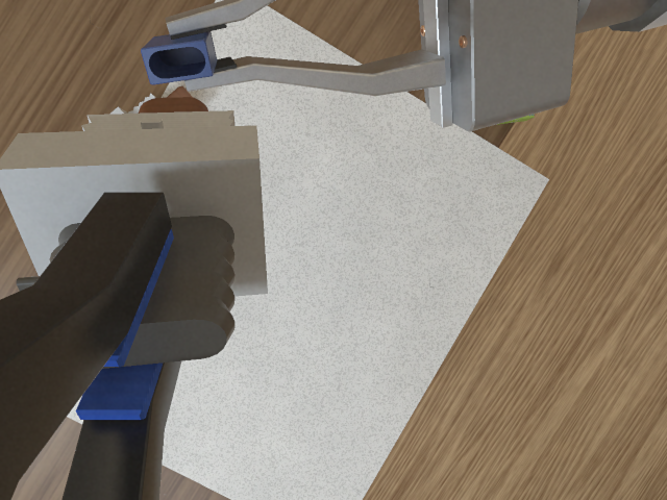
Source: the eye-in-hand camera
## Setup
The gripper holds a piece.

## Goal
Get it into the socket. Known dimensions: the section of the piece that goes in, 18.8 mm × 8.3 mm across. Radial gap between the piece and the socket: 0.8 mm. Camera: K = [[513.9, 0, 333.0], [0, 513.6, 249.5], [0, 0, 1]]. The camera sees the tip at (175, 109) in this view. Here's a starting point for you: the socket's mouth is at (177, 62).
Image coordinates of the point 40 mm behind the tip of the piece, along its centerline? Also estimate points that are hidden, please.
(160, 183)
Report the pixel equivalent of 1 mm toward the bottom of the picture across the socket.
2.9
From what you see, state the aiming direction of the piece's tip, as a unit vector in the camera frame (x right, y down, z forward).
[-0.15, -0.63, 0.77]
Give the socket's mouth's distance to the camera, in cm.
20.7 cm
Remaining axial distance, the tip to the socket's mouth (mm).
Hard to tell when looking along the axis: probably 45 to 66 mm. A look from the side would settle it.
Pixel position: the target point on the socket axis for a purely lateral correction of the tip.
(154, 100)
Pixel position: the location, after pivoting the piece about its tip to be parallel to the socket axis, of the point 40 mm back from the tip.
(151, 160)
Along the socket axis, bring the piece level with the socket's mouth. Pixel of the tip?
(193, 70)
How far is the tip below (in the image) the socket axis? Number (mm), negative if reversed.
2.7
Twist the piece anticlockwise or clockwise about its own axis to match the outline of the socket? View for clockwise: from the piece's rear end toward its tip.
anticlockwise
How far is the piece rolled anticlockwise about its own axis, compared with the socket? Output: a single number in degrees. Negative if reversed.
-7.3
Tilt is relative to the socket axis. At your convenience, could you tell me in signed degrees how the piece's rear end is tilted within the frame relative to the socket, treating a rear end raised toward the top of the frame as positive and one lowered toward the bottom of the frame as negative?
-8.0°
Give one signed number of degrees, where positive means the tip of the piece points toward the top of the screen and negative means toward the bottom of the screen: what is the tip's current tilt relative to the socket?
8.0
